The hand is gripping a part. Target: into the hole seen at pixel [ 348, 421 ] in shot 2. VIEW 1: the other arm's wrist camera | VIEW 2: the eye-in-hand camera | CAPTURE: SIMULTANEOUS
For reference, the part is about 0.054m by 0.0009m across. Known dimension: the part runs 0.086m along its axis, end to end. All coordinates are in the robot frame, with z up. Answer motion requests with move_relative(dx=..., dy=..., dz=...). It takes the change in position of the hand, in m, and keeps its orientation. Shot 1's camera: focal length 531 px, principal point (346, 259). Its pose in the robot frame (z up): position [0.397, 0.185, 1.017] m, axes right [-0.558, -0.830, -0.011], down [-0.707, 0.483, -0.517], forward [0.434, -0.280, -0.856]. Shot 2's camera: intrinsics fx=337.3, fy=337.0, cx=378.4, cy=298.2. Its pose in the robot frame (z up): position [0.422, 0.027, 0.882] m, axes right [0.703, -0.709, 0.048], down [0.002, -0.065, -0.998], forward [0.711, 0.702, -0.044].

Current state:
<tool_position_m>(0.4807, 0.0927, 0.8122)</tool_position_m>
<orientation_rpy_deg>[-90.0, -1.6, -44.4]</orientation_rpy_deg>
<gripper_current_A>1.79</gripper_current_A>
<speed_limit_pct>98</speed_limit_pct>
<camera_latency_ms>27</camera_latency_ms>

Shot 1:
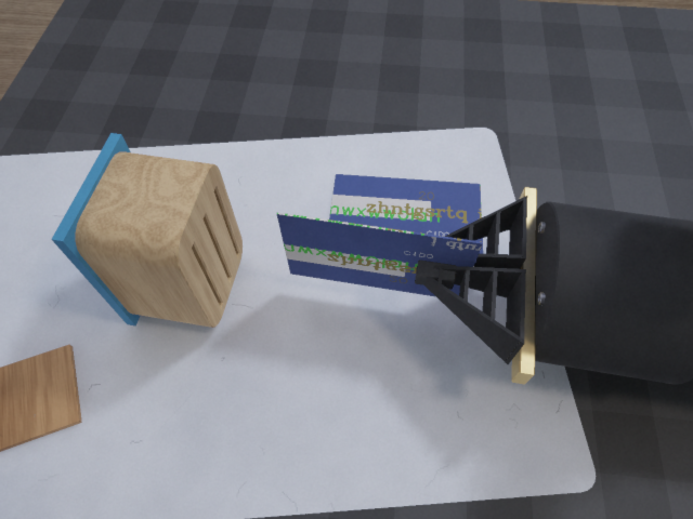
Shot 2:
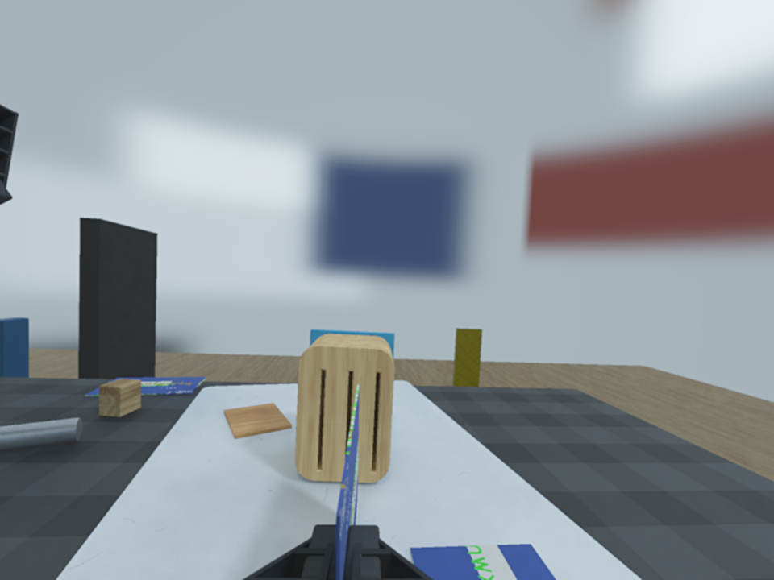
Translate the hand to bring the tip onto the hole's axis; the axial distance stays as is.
move_relative(dx=-0.0045, dy=0.0044, dz=-0.0031)

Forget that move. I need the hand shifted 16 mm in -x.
move_relative(dx=-0.0160, dy=0.0000, dz=0.0000)
